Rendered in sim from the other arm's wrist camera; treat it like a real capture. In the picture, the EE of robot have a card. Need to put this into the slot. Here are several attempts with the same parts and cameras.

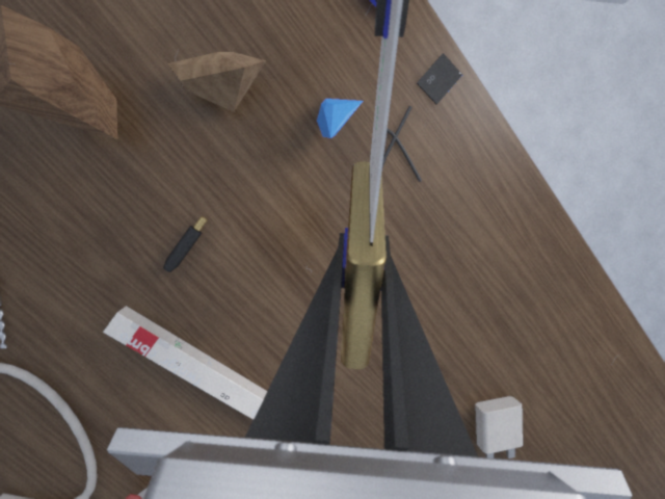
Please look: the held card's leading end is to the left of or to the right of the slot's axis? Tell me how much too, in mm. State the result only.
0.0 mm

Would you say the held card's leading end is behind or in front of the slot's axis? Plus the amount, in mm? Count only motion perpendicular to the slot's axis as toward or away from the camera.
0.1 mm in front

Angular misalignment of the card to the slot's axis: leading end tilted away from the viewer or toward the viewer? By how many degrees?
0°
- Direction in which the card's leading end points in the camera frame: [-0.01, 0.72, 0.69]
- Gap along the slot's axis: 1.7 mm

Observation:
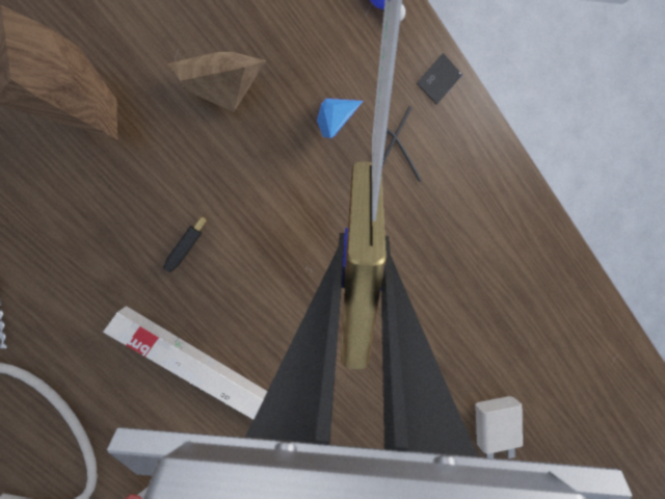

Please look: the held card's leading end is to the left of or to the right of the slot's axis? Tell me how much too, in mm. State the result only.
0.0 mm

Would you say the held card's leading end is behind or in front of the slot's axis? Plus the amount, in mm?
0.0 mm

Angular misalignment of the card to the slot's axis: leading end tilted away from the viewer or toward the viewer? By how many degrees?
0°
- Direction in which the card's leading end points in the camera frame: [-0.01, 0.73, 0.69]
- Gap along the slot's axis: 10.9 mm

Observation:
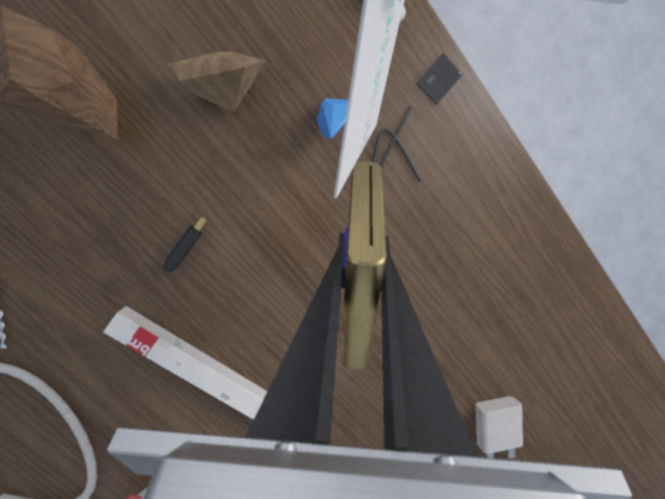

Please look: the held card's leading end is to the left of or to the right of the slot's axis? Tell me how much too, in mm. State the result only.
6.9 mm left

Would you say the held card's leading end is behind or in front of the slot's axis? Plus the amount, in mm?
13.4 mm behind

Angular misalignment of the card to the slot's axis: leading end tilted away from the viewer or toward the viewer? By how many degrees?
7° away
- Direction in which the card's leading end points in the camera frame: [-0.11, 0.62, 0.77]
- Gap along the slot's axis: 11.0 mm

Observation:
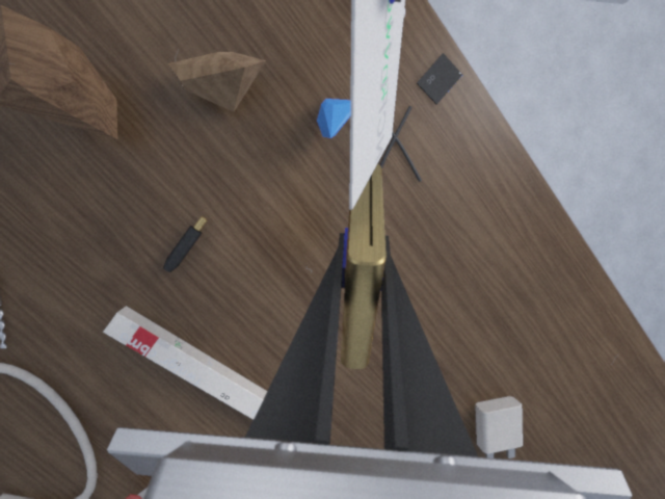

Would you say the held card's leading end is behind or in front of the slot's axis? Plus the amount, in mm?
7.8 mm behind

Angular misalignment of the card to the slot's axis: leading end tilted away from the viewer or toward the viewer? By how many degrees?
3° away
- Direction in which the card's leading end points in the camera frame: [0.03, 0.70, 0.71]
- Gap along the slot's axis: 9.5 mm

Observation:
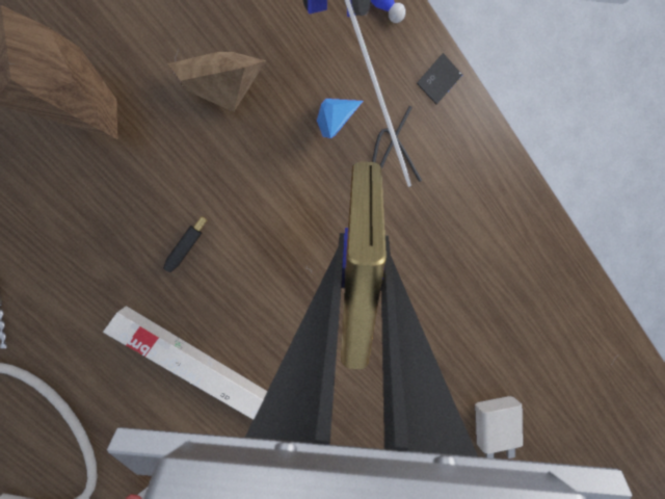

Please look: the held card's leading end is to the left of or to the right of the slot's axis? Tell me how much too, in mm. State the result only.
12.0 mm right

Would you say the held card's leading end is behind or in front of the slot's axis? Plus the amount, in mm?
4.4 mm behind

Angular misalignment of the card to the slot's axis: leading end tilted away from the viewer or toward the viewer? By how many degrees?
21° toward
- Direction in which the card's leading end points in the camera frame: [0.38, 0.88, 0.29]
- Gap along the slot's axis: 11.6 mm

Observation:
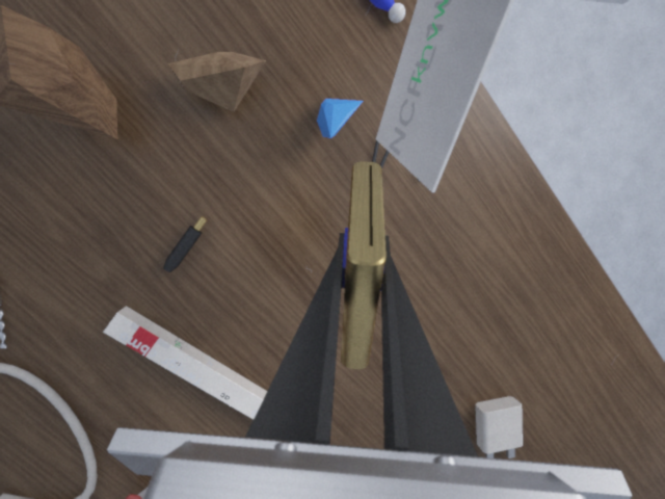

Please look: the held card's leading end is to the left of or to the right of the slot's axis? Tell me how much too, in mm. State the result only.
9.0 mm right

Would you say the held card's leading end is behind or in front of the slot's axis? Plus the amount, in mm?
1.6 mm in front

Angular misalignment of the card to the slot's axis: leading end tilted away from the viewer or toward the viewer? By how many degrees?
15° toward
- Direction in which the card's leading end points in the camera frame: [-0.24, 0.84, 0.49]
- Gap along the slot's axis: 19.1 mm

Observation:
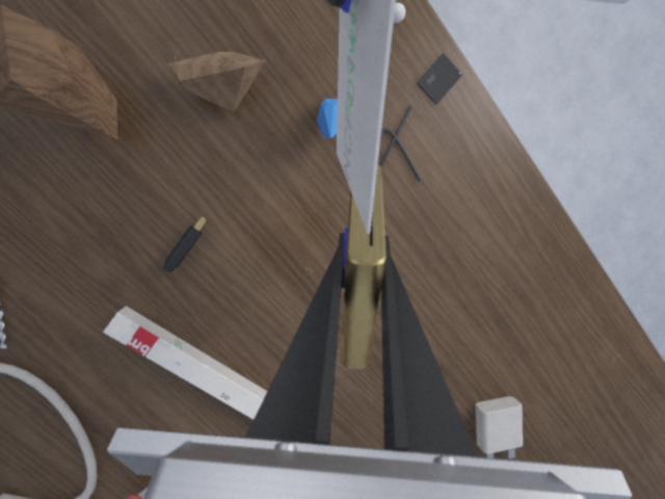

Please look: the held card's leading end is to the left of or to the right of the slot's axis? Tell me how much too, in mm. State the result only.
8.2 mm left

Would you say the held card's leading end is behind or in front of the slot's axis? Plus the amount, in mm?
4.1 mm in front

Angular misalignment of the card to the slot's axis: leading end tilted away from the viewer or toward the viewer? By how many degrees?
0°
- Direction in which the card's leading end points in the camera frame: [-0.01, 0.73, 0.69]
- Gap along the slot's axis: 8.0 mm
